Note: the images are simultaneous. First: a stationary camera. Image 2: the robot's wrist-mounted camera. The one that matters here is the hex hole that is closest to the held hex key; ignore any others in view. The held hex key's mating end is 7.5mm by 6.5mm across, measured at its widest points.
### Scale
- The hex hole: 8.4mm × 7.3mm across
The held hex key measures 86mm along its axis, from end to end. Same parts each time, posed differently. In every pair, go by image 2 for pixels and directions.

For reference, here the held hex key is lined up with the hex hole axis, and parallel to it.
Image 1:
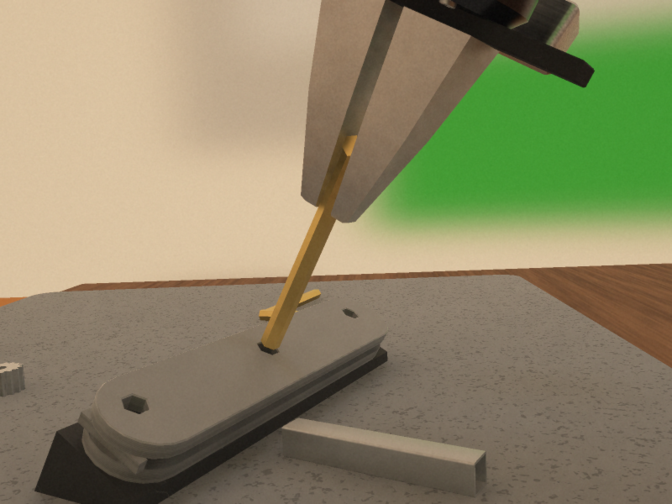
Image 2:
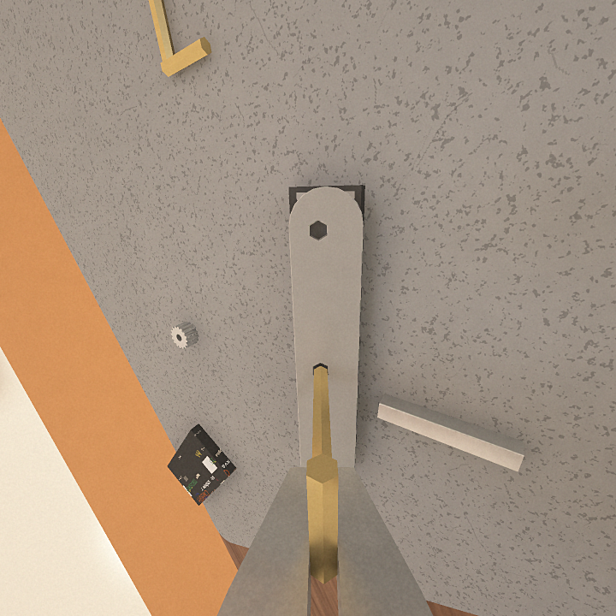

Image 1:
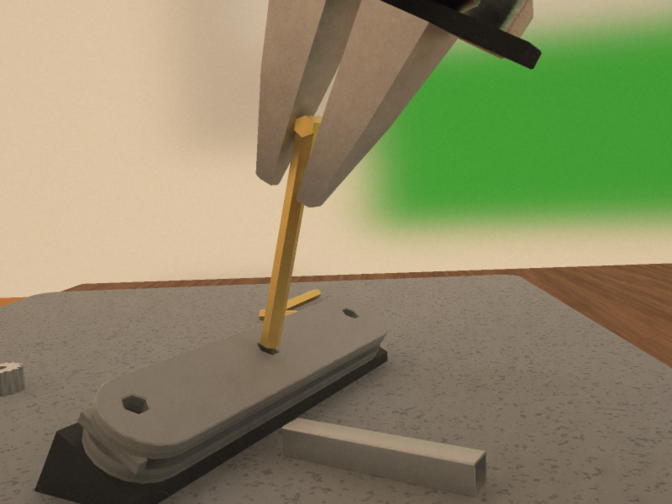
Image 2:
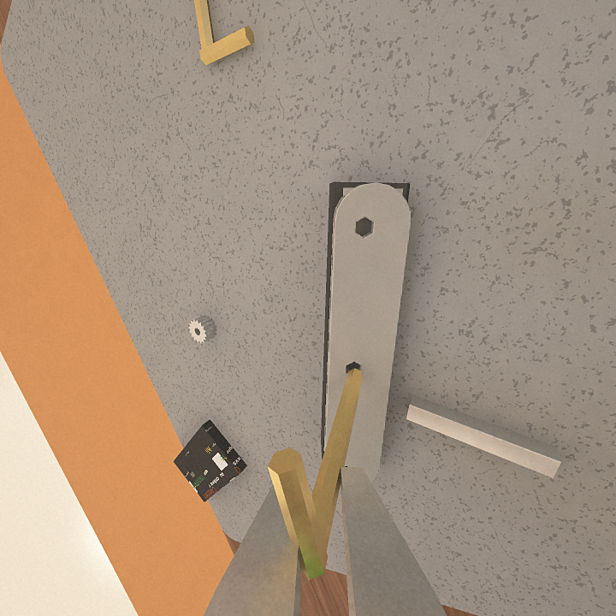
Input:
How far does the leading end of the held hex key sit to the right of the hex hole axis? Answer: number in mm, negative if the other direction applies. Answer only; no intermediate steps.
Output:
0.5
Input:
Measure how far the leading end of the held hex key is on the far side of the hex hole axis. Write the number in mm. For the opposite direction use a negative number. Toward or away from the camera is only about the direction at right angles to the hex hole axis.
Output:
1.6
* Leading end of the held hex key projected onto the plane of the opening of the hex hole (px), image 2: [355, 372]
